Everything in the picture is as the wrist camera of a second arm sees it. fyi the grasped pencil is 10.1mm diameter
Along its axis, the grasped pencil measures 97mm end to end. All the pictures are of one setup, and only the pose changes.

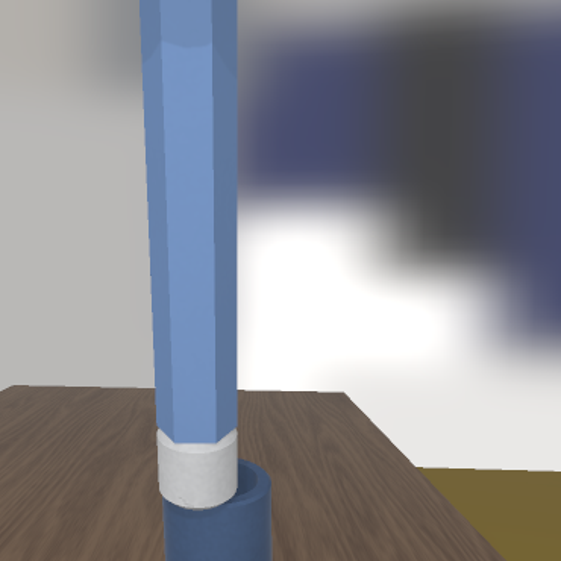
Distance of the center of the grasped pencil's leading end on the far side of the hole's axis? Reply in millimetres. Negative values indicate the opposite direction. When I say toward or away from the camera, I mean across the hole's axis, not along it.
-5
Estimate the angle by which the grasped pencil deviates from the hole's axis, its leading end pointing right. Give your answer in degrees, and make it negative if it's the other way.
-1
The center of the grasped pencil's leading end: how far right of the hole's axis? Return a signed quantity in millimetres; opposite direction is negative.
-2
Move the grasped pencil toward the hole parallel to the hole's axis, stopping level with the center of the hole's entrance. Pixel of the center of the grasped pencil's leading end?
(198, 495)
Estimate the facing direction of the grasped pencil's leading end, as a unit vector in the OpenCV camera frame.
[0.03, 0.93, 0.37]

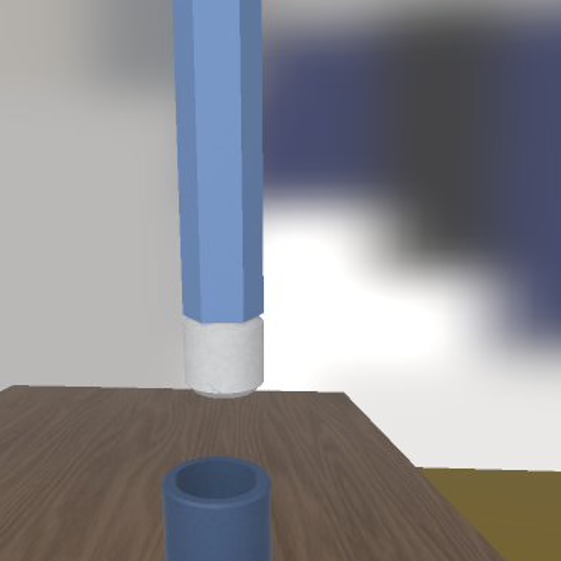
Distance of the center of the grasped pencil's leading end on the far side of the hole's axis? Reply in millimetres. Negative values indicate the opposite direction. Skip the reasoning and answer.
-2
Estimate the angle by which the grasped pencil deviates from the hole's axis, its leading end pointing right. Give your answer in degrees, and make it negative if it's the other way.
0
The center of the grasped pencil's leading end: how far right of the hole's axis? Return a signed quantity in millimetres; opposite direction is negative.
1
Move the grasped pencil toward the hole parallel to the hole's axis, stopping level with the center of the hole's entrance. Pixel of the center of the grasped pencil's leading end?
(226, 484)
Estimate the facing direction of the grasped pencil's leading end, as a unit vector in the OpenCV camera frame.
[0.04, 0.96, 0.26]

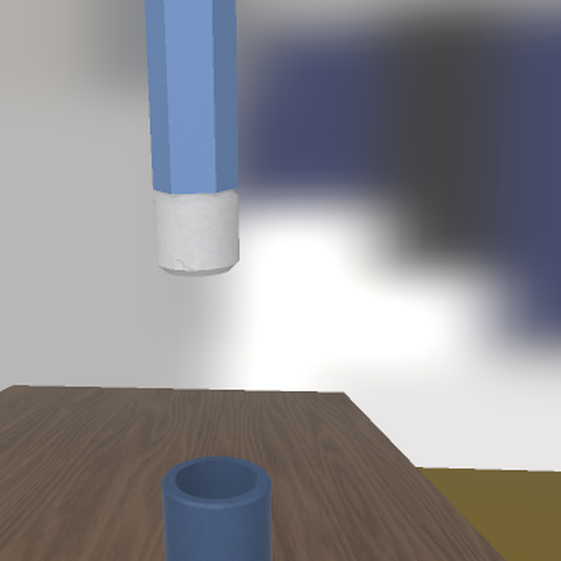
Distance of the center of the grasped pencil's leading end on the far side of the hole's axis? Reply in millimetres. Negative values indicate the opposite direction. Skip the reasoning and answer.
-3
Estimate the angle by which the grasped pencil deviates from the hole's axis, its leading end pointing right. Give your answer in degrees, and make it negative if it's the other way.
0
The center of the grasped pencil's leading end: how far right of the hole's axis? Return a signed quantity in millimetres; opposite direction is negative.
-2
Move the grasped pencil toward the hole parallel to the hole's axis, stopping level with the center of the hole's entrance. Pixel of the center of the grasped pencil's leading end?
(204, 489)
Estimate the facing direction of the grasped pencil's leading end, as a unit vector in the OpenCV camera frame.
[0.04, 0.95, 0.30]

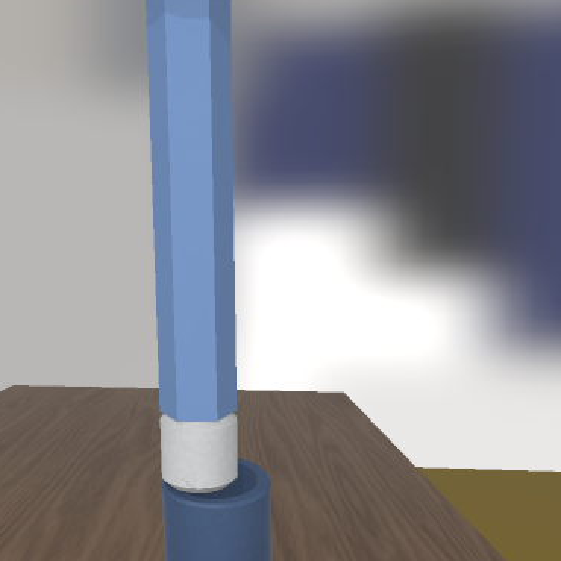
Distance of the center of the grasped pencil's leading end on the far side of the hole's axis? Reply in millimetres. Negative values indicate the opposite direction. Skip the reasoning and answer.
-1
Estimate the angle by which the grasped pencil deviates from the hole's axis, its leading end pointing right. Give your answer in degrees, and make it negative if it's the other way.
0
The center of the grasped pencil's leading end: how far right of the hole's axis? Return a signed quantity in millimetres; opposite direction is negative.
-2
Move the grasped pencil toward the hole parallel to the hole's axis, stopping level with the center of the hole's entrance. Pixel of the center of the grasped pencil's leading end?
(199, 483)
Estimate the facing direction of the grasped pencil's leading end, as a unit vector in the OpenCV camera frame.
[0.03, 0.98, 0.20]

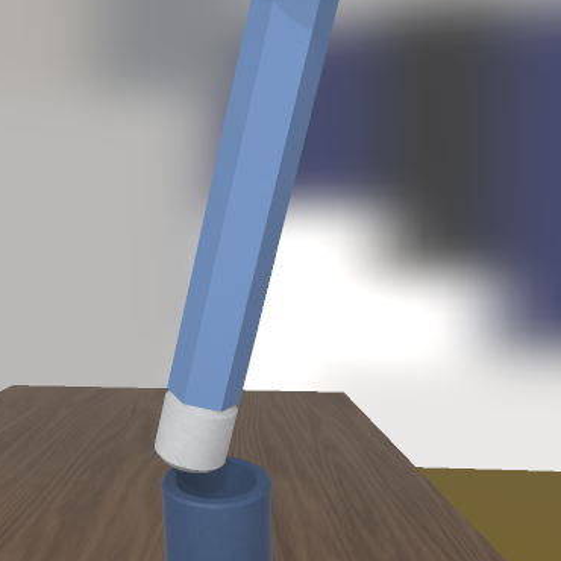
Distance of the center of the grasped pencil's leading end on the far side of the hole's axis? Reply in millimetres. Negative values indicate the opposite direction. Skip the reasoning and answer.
4
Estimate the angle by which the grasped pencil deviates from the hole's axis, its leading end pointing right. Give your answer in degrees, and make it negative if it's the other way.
-14
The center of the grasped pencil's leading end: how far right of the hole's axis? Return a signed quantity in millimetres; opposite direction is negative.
-4
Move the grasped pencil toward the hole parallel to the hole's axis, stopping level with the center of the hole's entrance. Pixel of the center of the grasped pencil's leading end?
(188, 465)
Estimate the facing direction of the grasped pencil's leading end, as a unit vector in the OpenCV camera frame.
[-0.20, 0.93, 0.30]
